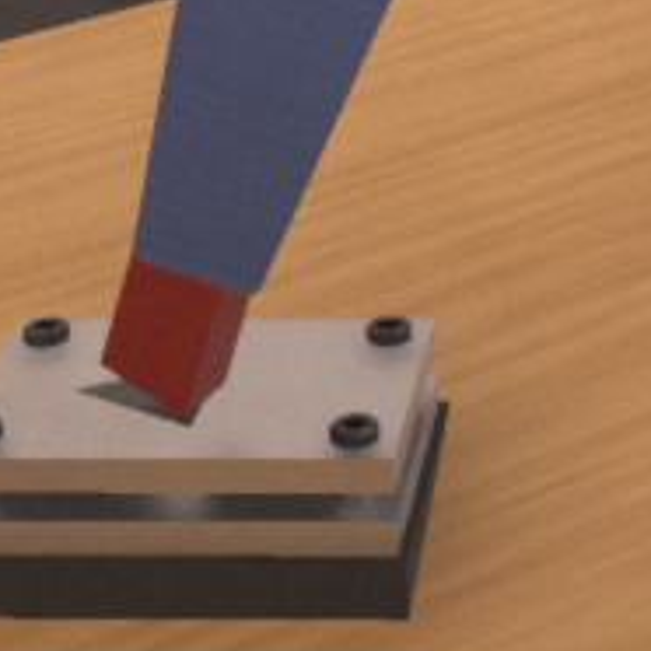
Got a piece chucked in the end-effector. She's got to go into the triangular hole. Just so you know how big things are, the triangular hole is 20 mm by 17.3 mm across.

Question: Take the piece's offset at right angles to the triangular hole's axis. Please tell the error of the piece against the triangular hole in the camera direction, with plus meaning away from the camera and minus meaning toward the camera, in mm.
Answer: -16 mm
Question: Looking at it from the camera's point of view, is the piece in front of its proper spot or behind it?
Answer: front
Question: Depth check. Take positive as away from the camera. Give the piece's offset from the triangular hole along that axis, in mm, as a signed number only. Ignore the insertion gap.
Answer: -16
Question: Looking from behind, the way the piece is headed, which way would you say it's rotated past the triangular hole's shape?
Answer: Clockwise.
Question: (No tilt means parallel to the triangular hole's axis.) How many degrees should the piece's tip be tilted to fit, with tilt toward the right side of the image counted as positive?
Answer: 19.3°
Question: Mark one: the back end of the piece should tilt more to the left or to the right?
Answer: left
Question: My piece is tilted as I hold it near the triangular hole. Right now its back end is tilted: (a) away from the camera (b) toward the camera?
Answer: a
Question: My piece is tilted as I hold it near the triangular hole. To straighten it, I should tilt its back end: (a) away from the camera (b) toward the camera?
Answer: b
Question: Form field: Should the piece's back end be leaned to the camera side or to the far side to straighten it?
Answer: The back end should be leaned 3.7° to the camera side.
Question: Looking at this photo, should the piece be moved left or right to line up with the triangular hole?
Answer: It should be moved left.
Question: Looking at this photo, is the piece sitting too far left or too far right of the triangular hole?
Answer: It's sitting too far right.
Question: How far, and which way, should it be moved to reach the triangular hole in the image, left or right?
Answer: 1 mm left
